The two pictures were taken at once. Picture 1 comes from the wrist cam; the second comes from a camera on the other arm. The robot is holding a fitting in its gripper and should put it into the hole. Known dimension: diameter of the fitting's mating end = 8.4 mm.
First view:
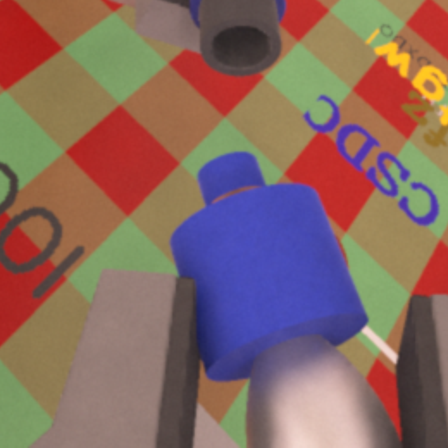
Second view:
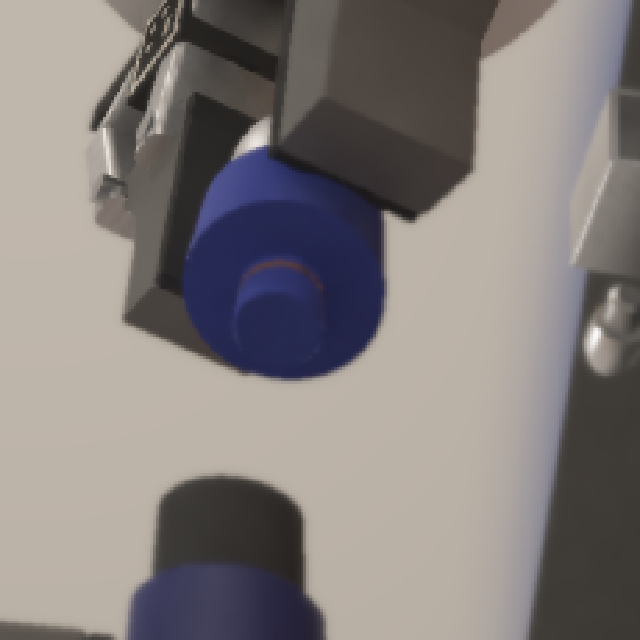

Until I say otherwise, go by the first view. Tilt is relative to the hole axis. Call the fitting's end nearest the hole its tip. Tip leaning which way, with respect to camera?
Toward the camera.
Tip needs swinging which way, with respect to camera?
Away from the camera.
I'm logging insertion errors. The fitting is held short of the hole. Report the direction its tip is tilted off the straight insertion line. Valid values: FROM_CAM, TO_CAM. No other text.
TO_CAM
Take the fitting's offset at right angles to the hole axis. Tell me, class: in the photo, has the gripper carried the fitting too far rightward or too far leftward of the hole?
It has carried it too far leftward.
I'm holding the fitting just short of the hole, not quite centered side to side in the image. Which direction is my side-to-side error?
Leftward.
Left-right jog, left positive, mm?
-3.2 mm
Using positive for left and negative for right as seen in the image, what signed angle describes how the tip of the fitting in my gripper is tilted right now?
15°
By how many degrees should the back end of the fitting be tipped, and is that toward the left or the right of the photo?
15°, toward the left.
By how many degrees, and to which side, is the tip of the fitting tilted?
15° to the left
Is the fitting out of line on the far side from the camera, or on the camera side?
On the far side from the camera, 2.4 mm.
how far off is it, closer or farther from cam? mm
farther, 2.4 mm
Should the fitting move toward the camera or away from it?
toward
